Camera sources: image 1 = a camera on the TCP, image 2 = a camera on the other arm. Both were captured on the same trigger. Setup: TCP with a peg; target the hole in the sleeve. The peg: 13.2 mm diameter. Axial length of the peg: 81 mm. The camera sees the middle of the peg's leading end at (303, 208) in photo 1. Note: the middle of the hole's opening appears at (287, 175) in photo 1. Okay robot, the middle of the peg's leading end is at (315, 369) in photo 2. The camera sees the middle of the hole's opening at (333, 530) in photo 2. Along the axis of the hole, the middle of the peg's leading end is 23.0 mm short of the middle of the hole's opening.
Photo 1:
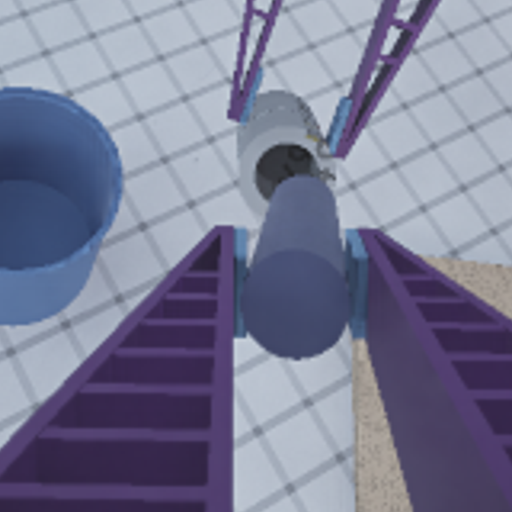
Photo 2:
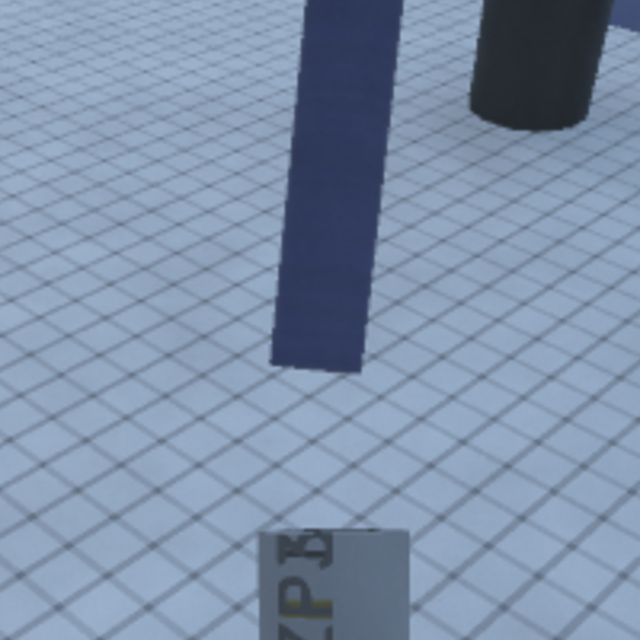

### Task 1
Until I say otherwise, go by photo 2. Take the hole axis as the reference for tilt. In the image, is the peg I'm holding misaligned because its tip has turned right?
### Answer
No

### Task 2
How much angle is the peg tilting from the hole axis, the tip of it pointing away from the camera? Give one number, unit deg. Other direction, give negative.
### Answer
4

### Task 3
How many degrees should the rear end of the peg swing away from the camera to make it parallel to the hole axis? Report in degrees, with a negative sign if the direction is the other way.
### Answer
4

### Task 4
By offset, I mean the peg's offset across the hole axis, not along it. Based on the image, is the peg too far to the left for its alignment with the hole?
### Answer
Yes

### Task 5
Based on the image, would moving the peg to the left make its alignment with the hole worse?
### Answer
Yes
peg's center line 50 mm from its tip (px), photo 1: (299, 256)
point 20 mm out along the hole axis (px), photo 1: (292, 197)
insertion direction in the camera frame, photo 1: [0.02, -0.13, 0.99]
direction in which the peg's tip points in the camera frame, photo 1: [0.10, -0.02, 1.00]
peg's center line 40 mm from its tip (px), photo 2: (347, 72)
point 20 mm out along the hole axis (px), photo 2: (332, 389)
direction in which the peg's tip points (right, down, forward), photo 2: [-0.10, 0.98, 0.16]
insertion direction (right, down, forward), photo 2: [0.01, 1.00, 0.08]
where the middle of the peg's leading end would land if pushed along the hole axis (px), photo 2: (316, 530)
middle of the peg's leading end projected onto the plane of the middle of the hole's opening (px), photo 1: (296, 182)

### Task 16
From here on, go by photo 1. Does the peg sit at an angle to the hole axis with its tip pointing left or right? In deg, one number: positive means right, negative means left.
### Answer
4

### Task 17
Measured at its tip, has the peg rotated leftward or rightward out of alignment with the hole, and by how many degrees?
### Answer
Rightward, 4°

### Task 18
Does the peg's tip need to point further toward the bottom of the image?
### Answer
No

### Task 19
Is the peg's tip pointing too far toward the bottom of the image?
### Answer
Yes
